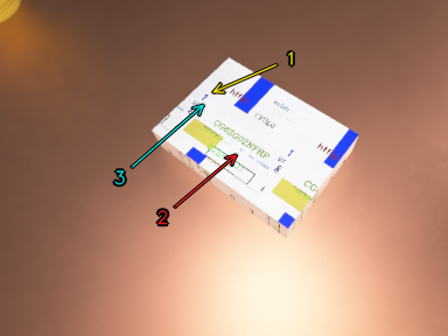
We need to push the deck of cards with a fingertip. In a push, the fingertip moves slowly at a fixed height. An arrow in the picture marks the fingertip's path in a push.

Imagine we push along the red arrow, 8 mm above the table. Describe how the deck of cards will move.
It slides along with almost no turn.
